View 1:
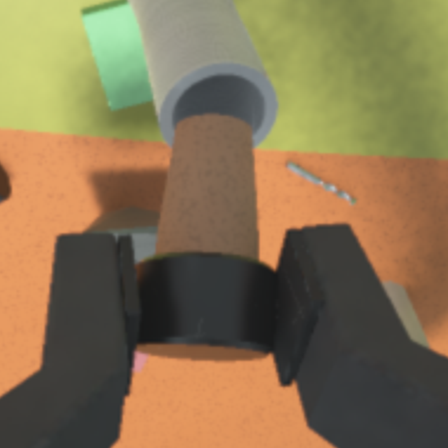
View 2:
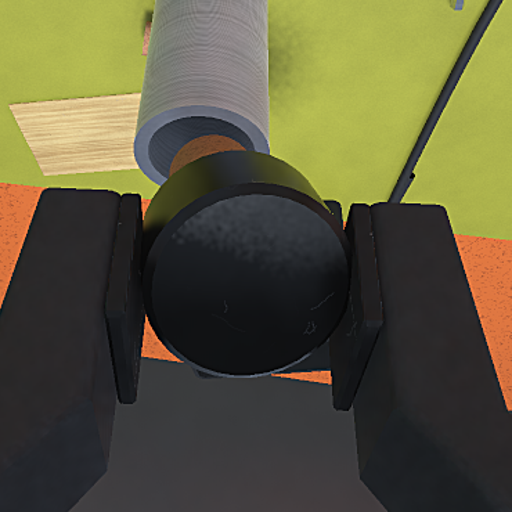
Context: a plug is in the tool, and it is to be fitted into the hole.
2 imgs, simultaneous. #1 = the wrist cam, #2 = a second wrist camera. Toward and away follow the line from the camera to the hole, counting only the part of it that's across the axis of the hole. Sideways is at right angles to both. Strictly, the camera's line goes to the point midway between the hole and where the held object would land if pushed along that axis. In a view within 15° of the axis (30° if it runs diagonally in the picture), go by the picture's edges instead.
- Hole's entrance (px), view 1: (219, 115)
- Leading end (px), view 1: (213, 130)
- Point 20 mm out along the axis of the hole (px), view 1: (241, 185)
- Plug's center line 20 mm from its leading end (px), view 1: (207, 239)
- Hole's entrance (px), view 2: (201, 154)
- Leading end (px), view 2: (212, 176)
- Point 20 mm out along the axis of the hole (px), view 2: (194, 255)
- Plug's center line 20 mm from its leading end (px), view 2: (228, 222)
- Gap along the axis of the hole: 5 mm
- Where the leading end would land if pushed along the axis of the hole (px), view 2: (213, 154)
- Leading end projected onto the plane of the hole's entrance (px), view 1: (209, 115)

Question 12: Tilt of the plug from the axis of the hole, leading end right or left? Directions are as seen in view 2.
Left

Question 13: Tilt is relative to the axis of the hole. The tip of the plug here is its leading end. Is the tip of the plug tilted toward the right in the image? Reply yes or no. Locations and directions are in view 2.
no

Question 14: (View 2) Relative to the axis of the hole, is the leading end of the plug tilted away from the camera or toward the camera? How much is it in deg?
Away, 32°

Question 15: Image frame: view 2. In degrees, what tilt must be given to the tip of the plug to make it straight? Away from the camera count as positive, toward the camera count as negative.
-32°

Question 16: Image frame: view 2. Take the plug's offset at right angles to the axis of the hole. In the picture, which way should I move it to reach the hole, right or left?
left

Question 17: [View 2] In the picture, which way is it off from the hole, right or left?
right

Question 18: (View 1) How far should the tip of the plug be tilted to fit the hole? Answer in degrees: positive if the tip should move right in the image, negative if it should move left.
-18°
